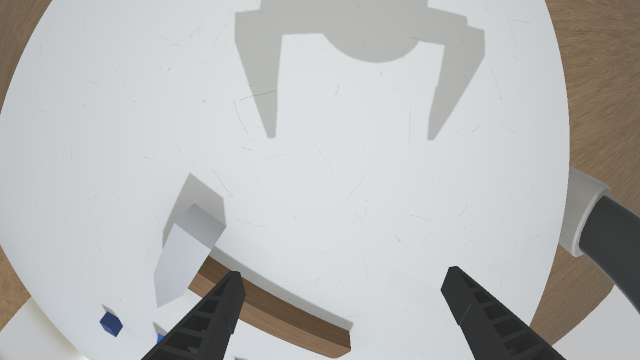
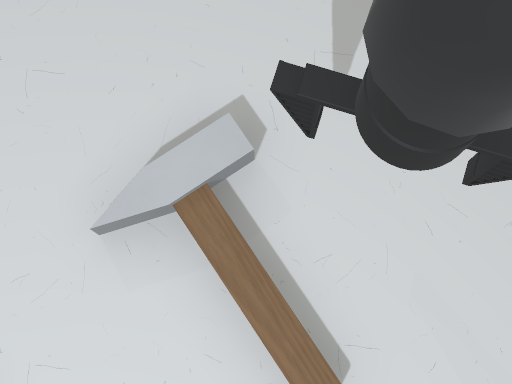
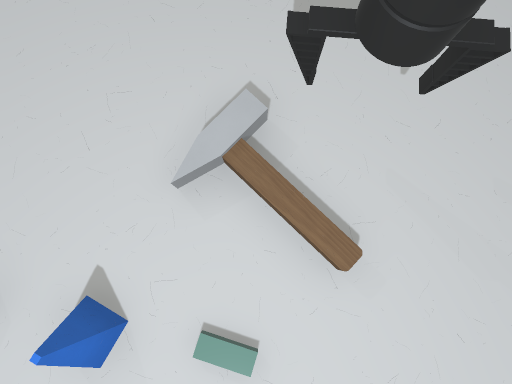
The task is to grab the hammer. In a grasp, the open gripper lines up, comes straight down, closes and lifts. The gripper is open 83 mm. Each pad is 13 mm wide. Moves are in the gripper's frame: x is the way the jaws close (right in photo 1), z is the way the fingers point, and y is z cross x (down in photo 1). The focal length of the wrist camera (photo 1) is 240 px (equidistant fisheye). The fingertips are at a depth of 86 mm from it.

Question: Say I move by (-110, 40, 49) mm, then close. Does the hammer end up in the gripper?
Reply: Yes

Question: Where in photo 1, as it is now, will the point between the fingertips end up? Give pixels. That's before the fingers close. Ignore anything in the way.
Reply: (184, 265)

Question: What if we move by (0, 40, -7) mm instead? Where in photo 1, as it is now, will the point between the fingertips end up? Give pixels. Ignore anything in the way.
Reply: (342, 351)

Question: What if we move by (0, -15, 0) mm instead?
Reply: (350, 258)

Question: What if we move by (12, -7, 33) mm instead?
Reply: (367, 227)

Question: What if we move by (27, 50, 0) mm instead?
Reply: (391, 345)

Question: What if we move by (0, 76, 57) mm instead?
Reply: (335, 302)

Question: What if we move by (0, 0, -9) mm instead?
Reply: (349, 303)

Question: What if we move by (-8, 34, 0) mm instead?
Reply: (325, 334)

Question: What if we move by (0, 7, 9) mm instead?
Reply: (345, 284)
